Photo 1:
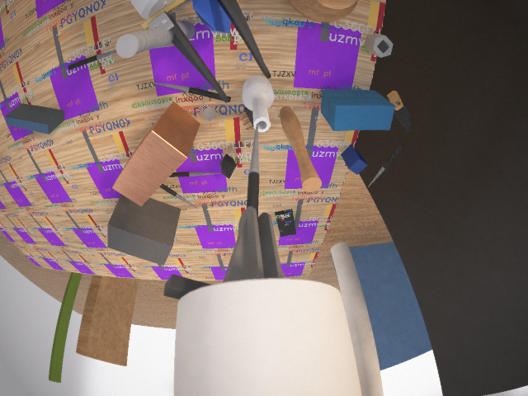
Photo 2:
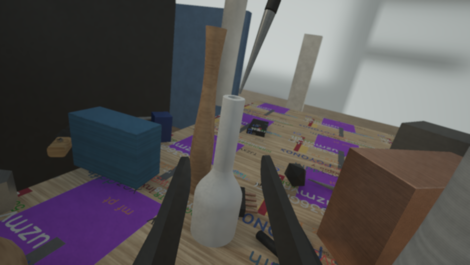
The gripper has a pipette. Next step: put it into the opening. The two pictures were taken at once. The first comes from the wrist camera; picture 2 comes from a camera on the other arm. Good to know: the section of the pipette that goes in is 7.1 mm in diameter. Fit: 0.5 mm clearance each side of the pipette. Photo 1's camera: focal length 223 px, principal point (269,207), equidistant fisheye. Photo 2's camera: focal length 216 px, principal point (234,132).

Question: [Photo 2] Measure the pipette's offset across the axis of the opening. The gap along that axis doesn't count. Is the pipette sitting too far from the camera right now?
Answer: No

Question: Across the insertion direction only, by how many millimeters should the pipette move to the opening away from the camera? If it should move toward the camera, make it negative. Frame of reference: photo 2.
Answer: +4 mm

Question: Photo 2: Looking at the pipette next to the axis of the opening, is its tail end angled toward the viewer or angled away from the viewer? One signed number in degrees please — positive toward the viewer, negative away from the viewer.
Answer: -14

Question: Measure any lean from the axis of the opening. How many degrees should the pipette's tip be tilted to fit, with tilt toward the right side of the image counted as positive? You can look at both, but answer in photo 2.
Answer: 11°
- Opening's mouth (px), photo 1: (262,125)
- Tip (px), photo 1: (257,124)
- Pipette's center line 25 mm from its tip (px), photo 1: (255,147)
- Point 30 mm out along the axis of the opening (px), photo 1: (264,143)
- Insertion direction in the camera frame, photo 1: [-0.08, -0.73, 0.68]
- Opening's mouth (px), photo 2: (234,97)
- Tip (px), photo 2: (239,93)
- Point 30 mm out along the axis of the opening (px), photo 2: (242,47)
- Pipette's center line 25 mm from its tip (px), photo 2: (254,54)
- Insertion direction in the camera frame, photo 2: [-0.16, 0.92, 0.35]
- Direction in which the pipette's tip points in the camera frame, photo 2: [-0.35, 0.93, 0.10]
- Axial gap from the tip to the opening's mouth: 4 mm
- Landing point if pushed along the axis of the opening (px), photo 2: (238,99)
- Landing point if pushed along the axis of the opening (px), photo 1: (257,122)
